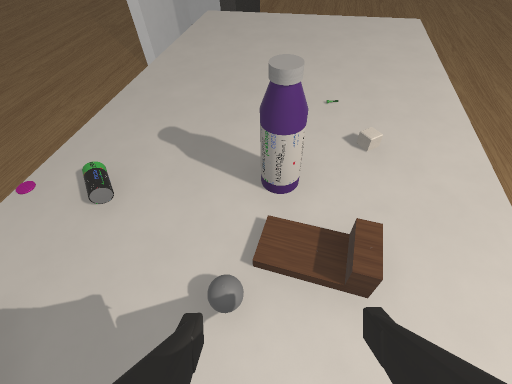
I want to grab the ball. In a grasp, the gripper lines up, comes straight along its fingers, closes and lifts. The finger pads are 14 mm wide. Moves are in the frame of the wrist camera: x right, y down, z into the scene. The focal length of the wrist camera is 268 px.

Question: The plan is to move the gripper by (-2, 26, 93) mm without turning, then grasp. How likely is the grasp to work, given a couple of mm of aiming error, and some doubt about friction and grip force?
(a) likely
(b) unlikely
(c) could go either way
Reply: b
